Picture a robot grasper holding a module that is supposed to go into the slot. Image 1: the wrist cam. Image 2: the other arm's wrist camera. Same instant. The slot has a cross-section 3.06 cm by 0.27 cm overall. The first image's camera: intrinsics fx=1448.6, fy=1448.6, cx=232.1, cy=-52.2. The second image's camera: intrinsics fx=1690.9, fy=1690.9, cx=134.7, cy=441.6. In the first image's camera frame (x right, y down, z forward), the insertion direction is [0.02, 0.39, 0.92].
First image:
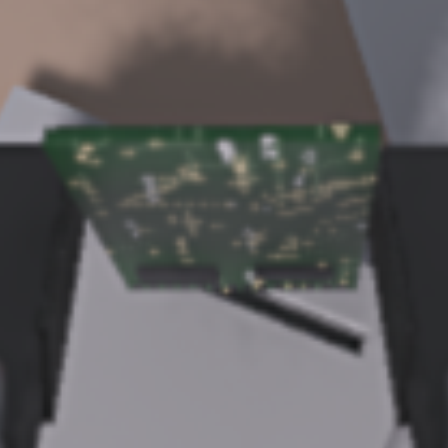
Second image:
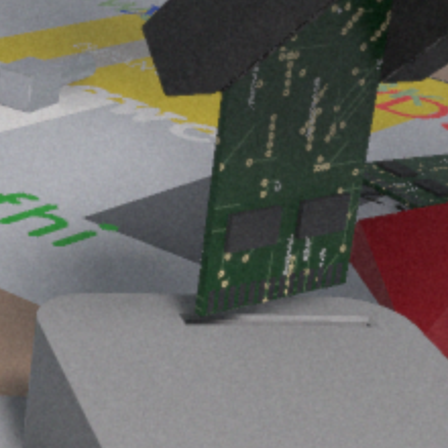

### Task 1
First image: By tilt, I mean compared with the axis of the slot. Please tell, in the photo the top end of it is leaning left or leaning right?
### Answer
left

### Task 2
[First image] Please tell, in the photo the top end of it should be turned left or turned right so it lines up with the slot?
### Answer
right

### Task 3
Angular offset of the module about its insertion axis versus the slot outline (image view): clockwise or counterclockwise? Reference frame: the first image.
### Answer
counterclockwise

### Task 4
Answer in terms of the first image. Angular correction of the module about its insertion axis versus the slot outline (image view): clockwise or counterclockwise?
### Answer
clockwise

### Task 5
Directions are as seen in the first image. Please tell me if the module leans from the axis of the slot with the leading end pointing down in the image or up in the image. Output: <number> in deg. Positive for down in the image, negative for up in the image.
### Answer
0.8

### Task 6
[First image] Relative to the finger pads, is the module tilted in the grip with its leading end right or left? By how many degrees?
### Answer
Right, 3.2 degrees

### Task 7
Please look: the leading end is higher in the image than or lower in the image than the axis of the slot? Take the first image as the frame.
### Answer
Higher

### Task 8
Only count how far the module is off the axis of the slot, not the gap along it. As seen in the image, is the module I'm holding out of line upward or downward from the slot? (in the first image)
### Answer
upward

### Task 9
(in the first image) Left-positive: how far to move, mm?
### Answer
-1.5 mm

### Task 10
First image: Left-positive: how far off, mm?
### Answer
1.5 mm
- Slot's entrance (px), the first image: (254, 297)
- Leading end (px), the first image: (242, 284)
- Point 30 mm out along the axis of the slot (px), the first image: (253, 250)
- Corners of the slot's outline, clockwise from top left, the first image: (152, 243), (367, 333), (359, 352), (144, 261)
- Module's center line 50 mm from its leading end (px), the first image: (221, 184)
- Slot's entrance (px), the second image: (280, 320)
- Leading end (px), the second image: (272, 298)
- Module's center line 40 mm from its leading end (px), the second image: (309, 39)
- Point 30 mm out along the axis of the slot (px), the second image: (314, 132)
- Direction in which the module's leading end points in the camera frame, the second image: [-0.10, 0.88, 0.47]
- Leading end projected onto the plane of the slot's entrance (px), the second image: (268, 319)
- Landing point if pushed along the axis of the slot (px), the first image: (242, 289)

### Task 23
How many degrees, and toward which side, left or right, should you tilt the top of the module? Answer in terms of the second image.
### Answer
1.8 degrees, right

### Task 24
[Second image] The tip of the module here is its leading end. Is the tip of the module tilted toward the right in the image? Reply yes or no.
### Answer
yes

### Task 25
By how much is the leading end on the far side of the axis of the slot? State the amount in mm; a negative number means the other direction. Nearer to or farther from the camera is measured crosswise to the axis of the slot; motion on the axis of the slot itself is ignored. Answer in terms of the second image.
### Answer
-0.4
